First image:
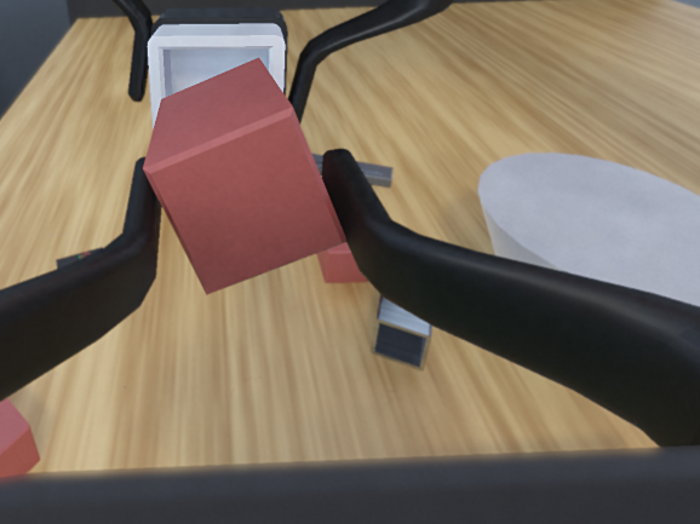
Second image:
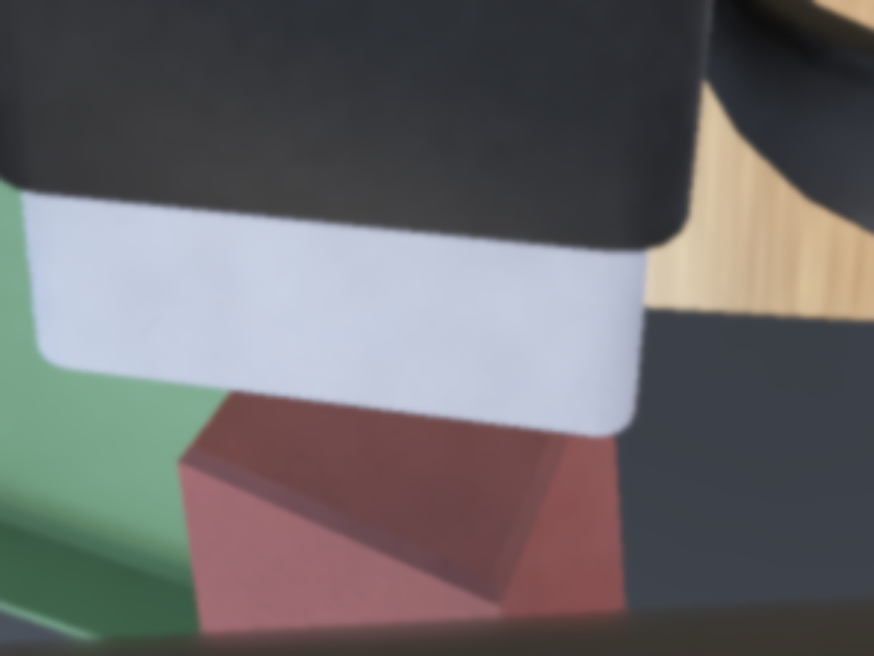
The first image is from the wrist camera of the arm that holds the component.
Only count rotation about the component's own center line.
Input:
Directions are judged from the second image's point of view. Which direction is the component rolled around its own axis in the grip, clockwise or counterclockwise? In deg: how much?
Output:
21 deg clockwise

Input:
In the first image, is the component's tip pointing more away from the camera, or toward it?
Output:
away
